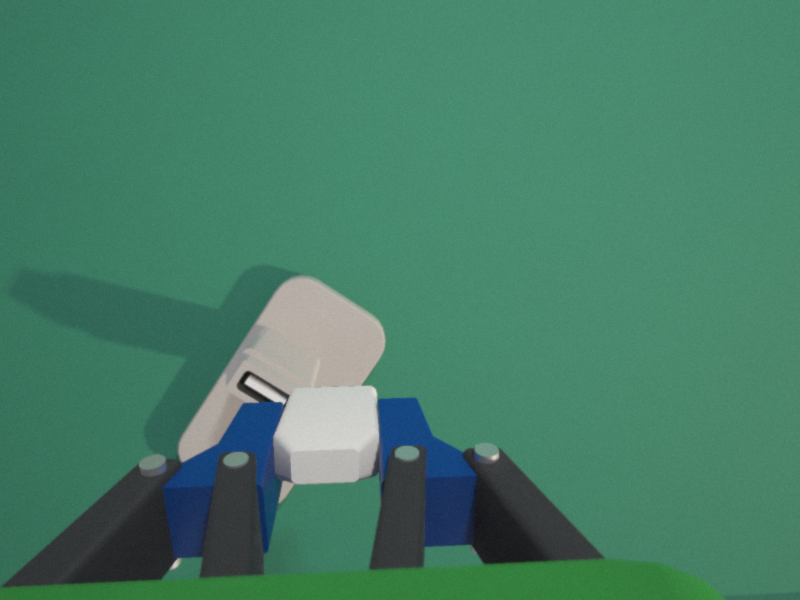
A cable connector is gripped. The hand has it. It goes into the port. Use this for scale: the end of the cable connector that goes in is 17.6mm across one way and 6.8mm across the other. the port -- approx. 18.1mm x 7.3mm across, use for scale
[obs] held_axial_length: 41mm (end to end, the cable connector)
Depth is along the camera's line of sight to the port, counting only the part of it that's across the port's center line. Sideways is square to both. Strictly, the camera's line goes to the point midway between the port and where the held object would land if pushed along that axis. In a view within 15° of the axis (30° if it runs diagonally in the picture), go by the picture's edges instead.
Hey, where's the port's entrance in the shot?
(265, 392)

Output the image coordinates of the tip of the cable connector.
(335, 398)

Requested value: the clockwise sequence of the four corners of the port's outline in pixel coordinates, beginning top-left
(246, 368), (295, 398), (283, 416), (234, 387)

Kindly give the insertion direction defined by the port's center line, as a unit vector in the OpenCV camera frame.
[-0.06, -0.16, 0.99]

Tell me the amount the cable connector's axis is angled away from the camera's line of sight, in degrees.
19

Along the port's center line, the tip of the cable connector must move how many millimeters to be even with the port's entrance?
32.1 mm

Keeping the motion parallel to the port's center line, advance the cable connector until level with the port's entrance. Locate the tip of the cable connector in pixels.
(340, 366)

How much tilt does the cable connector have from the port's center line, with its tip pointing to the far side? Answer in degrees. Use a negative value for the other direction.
0

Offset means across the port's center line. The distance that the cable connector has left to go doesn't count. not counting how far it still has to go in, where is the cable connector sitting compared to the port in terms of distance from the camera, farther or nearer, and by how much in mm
nearer, 16.2 mm

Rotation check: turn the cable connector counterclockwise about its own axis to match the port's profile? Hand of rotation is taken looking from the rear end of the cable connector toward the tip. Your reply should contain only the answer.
No

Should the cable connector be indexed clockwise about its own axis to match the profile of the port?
Yes
